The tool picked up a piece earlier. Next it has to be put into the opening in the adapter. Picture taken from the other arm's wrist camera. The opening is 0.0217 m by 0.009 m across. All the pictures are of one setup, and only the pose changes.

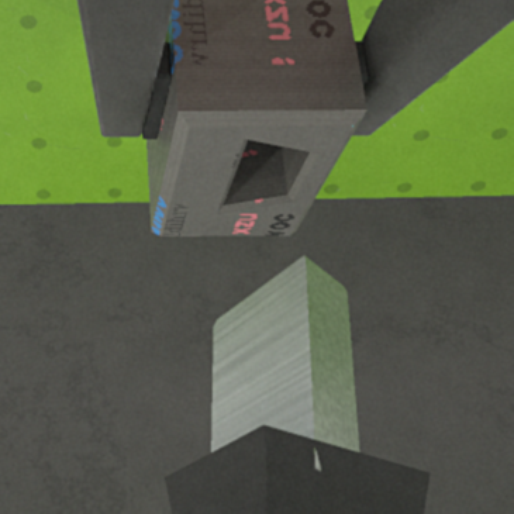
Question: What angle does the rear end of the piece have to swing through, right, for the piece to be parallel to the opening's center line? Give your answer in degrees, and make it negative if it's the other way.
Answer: 4
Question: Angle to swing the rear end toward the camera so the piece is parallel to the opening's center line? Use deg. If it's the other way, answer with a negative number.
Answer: -11
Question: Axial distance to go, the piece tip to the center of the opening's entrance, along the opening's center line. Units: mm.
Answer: 18.1 mm

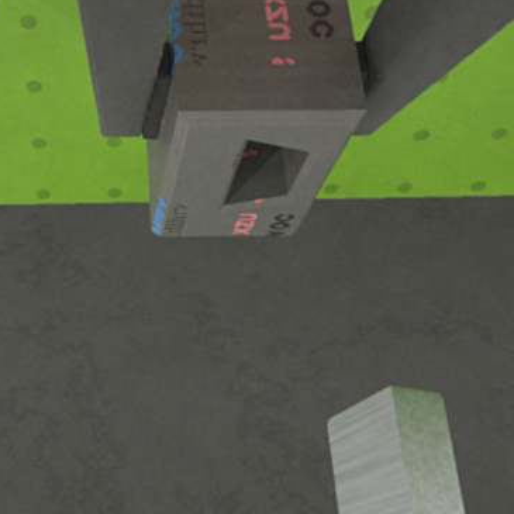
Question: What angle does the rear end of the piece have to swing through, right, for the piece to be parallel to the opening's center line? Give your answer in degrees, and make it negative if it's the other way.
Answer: 0
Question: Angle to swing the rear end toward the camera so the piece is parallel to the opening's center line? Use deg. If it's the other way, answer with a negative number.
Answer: 0
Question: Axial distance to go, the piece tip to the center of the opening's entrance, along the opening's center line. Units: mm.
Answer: 29.1 mm

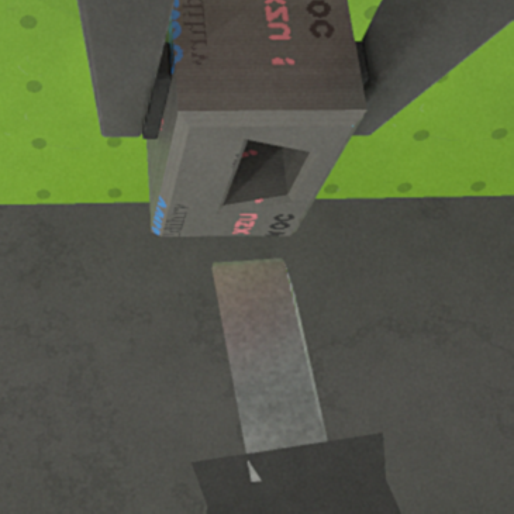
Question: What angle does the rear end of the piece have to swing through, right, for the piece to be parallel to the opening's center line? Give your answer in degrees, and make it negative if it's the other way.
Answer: -5
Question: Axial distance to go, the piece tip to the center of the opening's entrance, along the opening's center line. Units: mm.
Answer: 15.2 mm

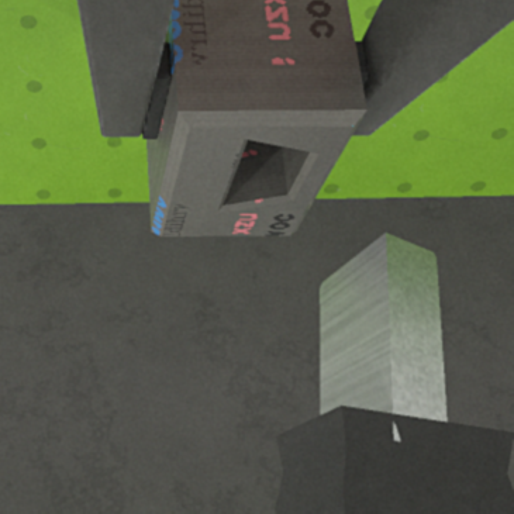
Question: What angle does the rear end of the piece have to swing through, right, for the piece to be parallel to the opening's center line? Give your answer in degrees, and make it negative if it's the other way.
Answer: 7
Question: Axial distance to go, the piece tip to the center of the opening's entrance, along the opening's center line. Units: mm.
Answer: 11.6 mm

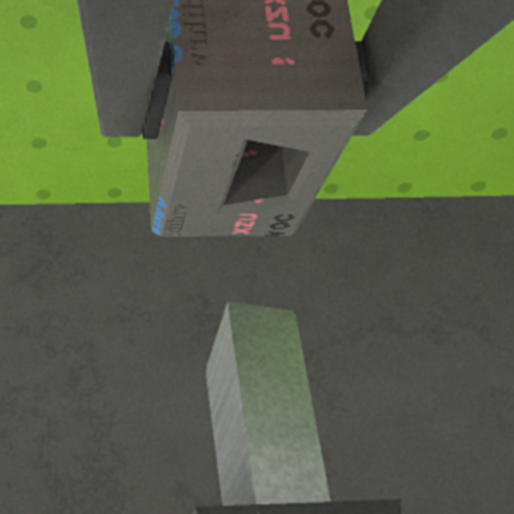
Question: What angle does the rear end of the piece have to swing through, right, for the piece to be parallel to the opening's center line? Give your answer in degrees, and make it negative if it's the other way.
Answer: -3
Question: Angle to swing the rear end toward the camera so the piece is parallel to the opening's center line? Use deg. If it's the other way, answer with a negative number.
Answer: -6
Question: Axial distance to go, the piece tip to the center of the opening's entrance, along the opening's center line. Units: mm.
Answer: 23.2 mm

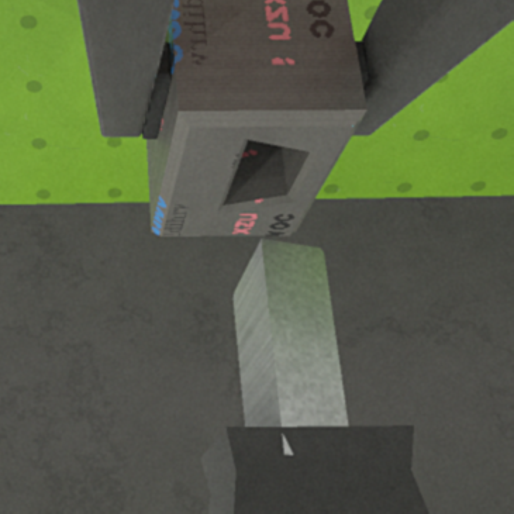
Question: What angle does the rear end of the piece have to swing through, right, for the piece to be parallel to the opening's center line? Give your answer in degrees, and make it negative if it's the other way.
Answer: 0
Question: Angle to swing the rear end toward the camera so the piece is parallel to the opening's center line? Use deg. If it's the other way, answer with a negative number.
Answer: 0
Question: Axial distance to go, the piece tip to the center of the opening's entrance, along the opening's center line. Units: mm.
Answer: 12.9 mm

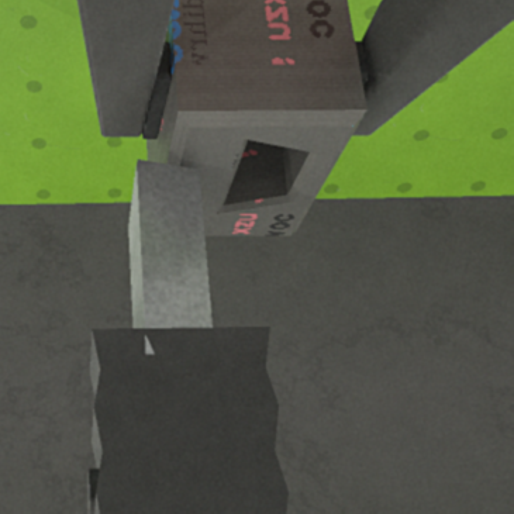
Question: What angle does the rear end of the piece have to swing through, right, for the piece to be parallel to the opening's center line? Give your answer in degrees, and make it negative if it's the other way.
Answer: 0
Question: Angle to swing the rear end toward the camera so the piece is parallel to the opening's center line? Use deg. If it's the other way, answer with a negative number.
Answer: 0
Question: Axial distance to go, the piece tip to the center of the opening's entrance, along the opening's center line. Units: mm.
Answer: 1.1 mm

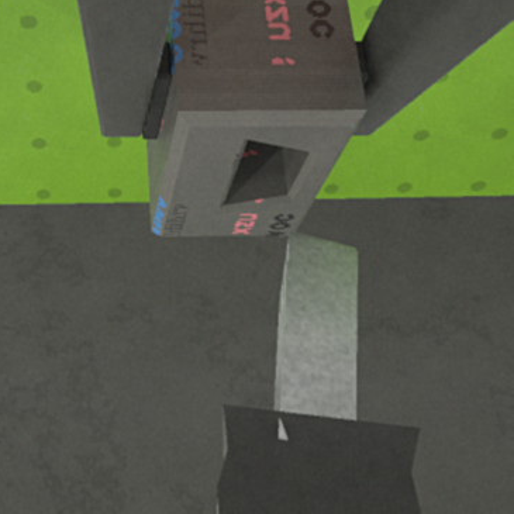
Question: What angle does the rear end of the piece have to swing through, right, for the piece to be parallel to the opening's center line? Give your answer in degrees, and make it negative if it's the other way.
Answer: 9
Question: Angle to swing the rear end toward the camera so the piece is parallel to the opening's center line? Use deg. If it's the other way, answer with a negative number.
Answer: -5
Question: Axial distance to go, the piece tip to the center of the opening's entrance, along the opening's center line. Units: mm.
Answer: 13.3 mm
